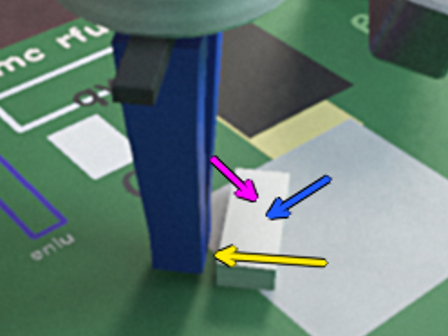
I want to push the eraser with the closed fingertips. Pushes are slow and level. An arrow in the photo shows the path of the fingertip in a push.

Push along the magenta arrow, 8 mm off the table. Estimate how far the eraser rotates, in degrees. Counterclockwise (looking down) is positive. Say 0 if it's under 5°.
-33
